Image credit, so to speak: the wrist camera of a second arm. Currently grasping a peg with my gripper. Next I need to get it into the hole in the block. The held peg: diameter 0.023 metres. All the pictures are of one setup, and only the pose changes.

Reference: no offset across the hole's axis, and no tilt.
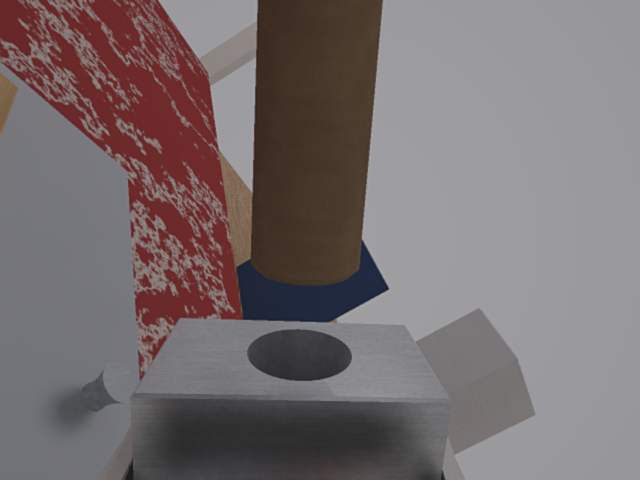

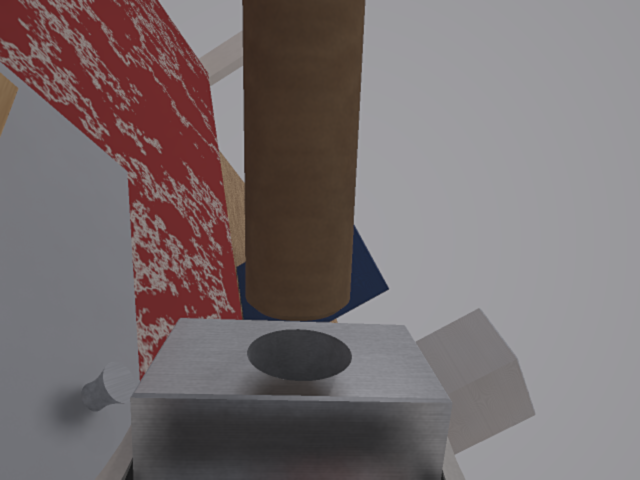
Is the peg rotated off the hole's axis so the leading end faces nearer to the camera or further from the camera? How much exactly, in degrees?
further, 0.9 degrees
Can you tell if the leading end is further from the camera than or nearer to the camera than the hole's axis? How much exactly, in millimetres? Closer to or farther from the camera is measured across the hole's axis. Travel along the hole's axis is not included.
further, 2.4 mm
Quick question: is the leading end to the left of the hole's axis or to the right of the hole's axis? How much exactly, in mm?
left, 1.0 mm
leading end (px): [298, 302]
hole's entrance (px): [299, 352]
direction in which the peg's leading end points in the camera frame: [-0.03, 0.97, 0.24]
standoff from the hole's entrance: 10.8 mm

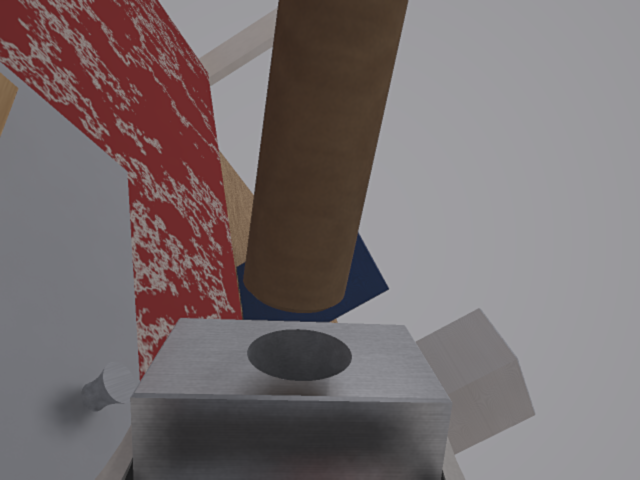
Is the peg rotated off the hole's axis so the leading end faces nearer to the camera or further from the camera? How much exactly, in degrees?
further, 6.5 degrees
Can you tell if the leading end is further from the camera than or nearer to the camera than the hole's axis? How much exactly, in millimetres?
further, 4.6 mm
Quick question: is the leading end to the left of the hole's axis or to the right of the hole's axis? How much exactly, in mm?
left, 2.2 mm
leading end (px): [293, 290]
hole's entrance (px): [299, 352]
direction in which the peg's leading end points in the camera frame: [-0.17, 0.93, 0.33]
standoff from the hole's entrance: 12.7 mm

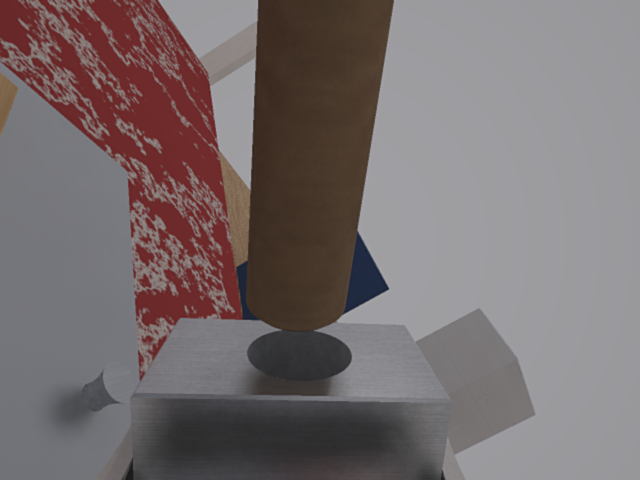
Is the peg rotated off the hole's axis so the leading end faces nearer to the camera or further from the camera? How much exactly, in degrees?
further, 11.8 degrees
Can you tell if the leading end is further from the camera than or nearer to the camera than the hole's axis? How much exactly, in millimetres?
further, 6.4 mm
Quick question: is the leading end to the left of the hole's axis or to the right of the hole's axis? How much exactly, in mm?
left, 1.6 mm
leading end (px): [295, 306]
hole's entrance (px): [299, 352]
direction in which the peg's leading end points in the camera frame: [-0.11, 0.90, 0.42]
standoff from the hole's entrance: 8.3 mm

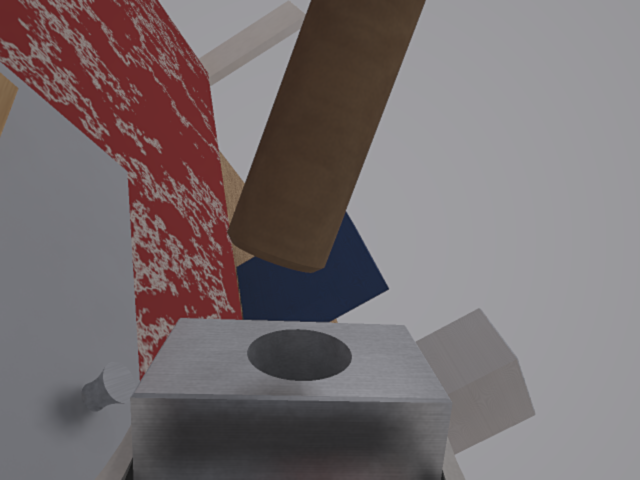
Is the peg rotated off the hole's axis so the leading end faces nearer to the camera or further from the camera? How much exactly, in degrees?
nearer, 7.8 degrees
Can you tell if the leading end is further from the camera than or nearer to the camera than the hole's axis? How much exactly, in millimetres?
further, 5.6 mm
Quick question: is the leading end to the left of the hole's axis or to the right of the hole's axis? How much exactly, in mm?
left, 6.9 mm
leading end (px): [273, 256]
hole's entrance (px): [299, 352]
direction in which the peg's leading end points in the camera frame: [-0.35, 0.93, 0.07]
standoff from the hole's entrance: 20.3 mm

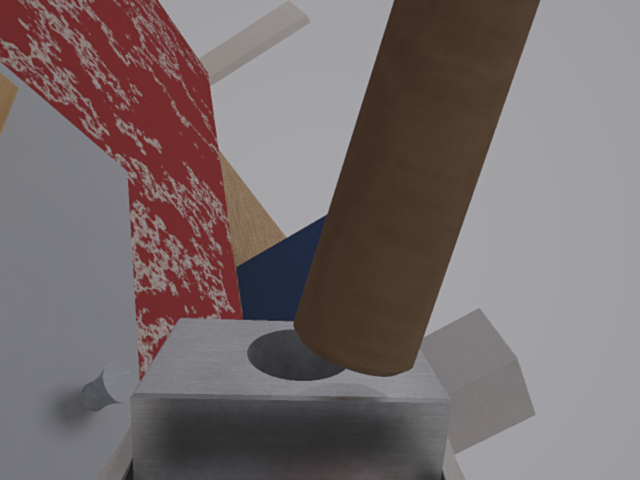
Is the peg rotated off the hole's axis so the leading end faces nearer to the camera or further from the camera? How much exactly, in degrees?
nearer, 7.6 degrees
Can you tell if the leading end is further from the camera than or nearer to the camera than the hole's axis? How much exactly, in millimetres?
nearer, 14.8 mm
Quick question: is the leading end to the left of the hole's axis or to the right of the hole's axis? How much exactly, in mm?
right, 10.1 mm
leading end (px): [350, 349]
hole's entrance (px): [299, 352]
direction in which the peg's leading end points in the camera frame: [-0.30, 0.95, 0.10]
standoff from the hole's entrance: 9.2 mm

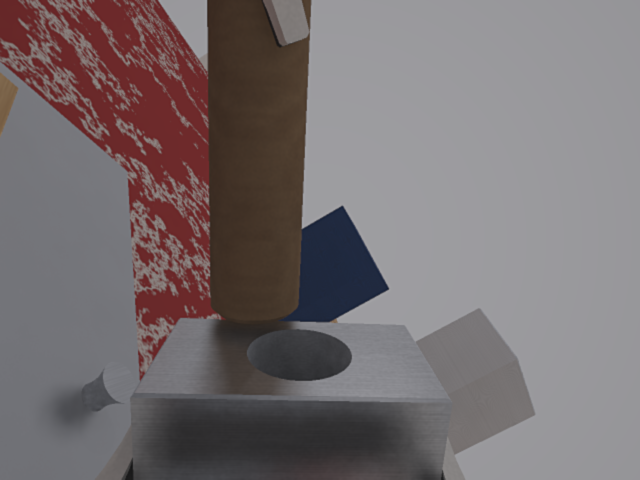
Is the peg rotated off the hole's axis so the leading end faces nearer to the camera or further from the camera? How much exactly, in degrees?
further, 0.6 degrees
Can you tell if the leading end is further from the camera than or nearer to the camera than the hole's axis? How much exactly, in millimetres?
further, 20.0 mm
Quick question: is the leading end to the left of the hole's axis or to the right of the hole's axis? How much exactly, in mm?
left, 11.3 mm
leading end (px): [255, 308]
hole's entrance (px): [299, 352]
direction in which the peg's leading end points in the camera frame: [-0.05, 0.97, 0.24]
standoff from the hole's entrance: 1.8 mm
